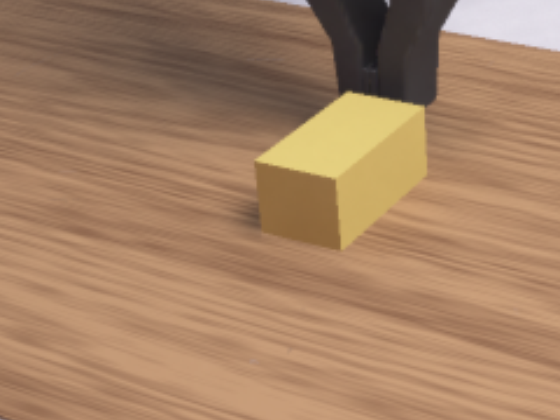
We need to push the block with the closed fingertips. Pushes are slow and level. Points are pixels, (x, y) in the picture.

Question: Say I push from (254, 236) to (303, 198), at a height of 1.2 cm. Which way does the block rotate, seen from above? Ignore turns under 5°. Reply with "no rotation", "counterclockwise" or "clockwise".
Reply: no rotation
